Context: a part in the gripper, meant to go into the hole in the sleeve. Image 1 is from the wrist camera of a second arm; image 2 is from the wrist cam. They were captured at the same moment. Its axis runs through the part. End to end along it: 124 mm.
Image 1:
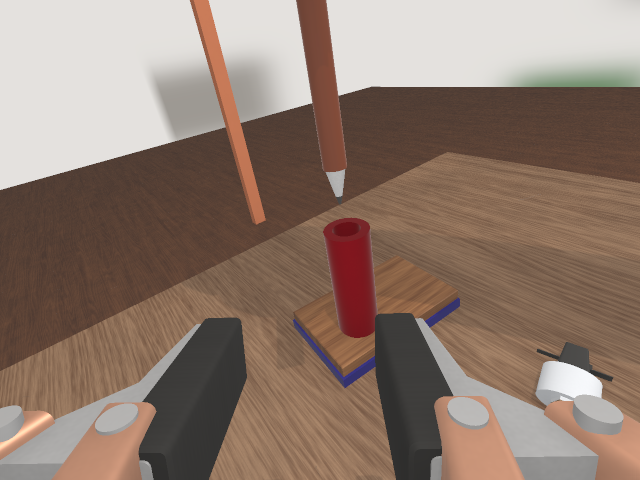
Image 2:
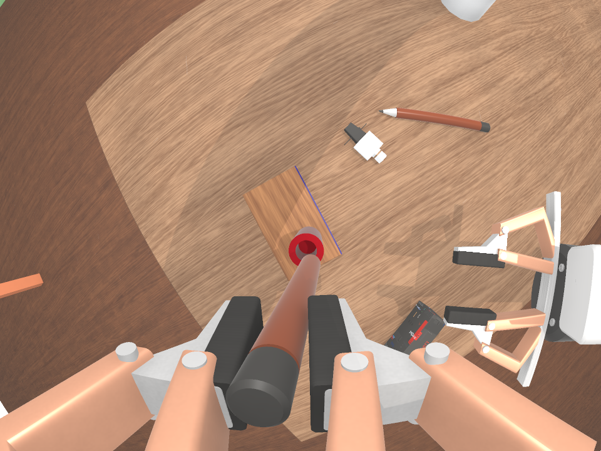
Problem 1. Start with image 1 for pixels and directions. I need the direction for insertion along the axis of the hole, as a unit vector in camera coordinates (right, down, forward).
[0.14, 0.86, 0.49]
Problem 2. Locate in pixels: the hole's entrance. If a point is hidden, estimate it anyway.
(346, 229)
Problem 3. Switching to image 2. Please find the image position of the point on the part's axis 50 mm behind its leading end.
(304, 281)
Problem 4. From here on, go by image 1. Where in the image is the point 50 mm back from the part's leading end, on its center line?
(323, 83)
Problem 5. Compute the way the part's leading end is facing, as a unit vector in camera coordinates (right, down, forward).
[0.15, 0.89, 0.44]
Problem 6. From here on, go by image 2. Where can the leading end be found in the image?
(312, 258)
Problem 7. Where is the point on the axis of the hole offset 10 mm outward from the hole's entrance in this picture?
(305, 253)
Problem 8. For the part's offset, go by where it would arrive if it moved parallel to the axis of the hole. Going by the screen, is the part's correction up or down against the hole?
The correction is up on the screen.
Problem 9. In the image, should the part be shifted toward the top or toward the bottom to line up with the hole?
Toward the top
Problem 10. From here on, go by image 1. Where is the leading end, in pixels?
(340, 204)
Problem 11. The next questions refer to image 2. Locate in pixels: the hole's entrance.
(306, 250)
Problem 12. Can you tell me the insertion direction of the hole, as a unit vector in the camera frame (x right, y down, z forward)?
[0.07, -0.07, 1.00]
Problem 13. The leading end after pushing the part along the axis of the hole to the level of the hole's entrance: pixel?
(313, 253)
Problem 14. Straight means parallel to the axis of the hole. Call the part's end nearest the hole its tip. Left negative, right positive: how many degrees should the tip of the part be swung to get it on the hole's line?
-3°
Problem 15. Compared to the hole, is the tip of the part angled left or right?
Right.
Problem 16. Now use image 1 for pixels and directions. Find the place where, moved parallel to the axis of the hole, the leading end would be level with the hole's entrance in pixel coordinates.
(344, 234)
